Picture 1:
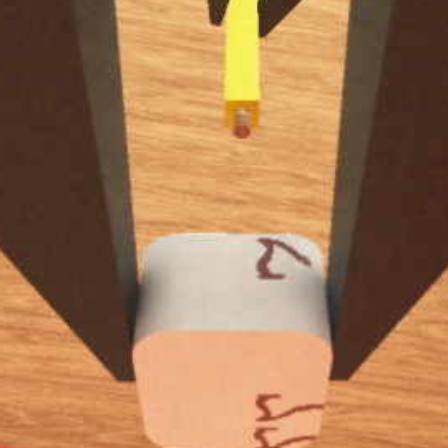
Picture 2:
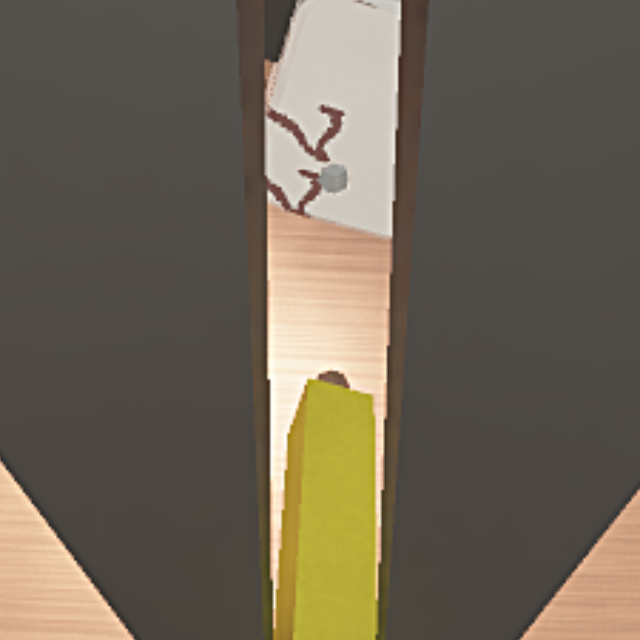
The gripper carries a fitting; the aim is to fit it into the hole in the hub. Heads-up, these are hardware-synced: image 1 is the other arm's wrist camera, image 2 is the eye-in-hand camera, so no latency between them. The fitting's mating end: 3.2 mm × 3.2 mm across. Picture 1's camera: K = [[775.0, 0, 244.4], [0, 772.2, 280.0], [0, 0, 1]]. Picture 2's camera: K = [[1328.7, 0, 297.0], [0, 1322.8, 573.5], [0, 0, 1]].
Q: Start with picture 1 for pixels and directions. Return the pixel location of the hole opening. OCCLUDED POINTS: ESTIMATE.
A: [244, 331]

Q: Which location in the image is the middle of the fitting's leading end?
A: [241, 132]

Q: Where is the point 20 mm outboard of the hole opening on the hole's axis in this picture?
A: [243, 232]

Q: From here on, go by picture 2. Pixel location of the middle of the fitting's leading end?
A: [331, 384]

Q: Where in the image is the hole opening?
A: [334, 179]

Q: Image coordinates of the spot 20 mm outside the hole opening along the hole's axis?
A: [332, 257]

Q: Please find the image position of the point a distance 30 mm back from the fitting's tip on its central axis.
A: [325, 589]

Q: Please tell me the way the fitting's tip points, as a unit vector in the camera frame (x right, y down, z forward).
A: [0.04, -0.66, 0.75]

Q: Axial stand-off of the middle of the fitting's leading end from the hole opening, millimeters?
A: 46 mm

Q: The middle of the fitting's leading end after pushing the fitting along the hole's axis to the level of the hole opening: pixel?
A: [334, 179]

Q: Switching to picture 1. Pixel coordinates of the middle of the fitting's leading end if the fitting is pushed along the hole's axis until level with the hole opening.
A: [244, 331]

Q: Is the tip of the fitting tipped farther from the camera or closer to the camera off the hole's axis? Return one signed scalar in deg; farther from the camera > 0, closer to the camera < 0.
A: 0

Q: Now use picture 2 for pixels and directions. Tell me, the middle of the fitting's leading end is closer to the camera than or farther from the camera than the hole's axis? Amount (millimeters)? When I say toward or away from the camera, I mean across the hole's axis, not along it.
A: 0 mm
